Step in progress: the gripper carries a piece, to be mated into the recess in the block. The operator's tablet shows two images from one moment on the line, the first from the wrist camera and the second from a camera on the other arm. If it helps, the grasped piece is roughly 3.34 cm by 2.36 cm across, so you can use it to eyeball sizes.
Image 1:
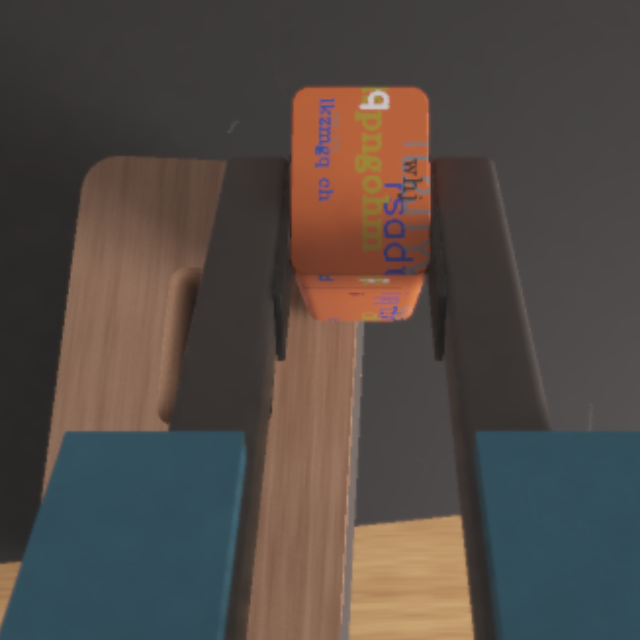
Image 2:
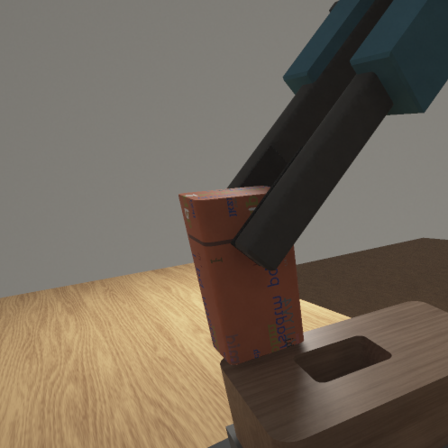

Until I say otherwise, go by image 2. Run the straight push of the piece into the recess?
No. Turn the piece 3° clockwise, as seen from its rear end. Shift the piece 33.5 mm right and 18.4 mm to the near side. Then push it straight in.
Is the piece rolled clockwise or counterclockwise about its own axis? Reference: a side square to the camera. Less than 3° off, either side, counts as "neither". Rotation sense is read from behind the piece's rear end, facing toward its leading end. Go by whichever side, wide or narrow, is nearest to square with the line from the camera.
counterclockwise
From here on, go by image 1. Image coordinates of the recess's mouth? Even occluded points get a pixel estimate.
x=219, y=346
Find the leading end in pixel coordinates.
x=360, y=247
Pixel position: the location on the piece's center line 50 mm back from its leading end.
x=360, y=193
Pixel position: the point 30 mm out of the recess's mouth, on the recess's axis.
x=199, y=330
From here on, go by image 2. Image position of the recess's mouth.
x=342, y=356
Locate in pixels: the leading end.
x=259, y=343
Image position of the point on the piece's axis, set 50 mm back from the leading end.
x=239, y=223
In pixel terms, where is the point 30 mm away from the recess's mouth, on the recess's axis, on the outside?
x=338, y=286
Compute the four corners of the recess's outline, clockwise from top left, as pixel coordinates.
x=290, y=357, x=361, y=334, x=395, y=356, x=319, y=385
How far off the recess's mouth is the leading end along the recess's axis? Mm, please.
1.0 mm
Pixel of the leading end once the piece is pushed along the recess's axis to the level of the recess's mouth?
x=259, y=345
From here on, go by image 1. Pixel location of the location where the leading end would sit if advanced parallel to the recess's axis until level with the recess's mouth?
x=360, y=247
